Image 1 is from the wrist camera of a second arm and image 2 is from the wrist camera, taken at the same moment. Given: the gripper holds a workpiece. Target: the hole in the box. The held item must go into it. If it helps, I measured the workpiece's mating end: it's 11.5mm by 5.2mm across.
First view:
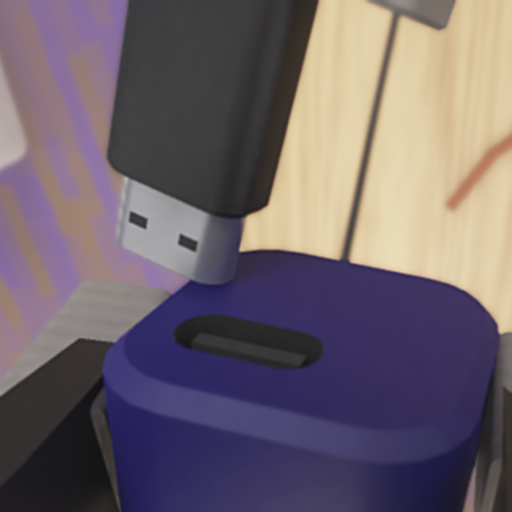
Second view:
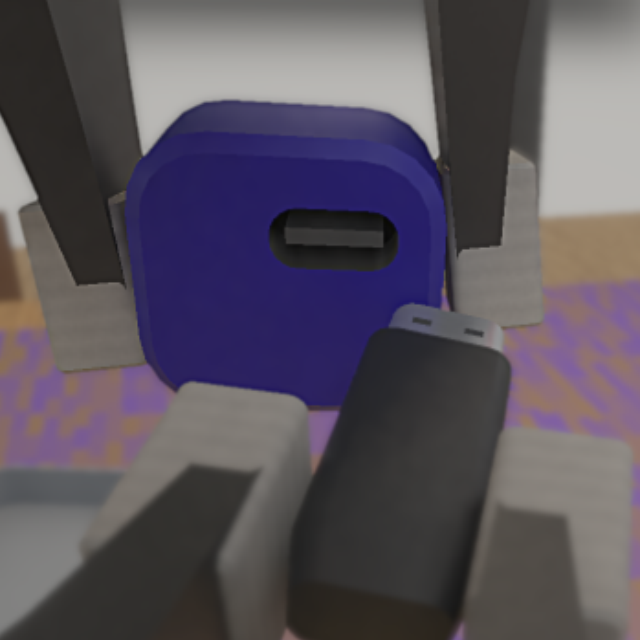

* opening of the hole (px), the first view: (249, 340)
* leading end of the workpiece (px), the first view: (174, 258)
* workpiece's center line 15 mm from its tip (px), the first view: (205, 98)
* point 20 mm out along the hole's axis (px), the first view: (247, 84)
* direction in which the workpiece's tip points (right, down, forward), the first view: [-0.32, 0.85, 0.41]
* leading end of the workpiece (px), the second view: (448, 333)
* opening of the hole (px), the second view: (334, 240)
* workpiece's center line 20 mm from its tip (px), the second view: (416, 450)
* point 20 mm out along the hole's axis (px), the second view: (324, 325)
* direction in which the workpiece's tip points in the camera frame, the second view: [0.09, -0.58, 0.81]
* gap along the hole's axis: 1.2 mm
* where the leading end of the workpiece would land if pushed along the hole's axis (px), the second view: (447, 328)
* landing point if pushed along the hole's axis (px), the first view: (175, 270)
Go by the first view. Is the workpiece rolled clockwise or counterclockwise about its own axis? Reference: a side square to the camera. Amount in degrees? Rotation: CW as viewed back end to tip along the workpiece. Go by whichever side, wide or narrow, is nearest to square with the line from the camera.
clockwise, 31°
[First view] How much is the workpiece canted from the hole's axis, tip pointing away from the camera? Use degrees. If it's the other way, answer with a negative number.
0
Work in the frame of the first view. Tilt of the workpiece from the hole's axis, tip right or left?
left
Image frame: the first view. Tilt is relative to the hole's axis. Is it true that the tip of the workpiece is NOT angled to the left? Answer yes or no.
no
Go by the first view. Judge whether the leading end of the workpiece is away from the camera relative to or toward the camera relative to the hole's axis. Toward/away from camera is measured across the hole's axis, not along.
away
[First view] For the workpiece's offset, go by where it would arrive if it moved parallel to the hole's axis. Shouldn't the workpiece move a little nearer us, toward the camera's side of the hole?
Yes
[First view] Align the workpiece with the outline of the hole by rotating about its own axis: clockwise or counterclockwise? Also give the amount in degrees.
counterclockwise, 6°
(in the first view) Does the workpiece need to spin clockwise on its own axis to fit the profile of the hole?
no
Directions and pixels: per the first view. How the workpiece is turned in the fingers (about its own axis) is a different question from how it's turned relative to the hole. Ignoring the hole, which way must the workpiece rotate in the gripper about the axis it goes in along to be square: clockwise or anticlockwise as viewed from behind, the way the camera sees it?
anticlockwise
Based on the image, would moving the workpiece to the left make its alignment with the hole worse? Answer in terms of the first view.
Yes
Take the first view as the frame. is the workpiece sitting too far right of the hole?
no
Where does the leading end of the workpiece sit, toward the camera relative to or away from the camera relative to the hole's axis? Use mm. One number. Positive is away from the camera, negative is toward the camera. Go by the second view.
+9.4
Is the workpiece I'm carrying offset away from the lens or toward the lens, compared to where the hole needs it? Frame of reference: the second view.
It's offset away from the lens.
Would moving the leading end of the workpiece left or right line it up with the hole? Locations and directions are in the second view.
left
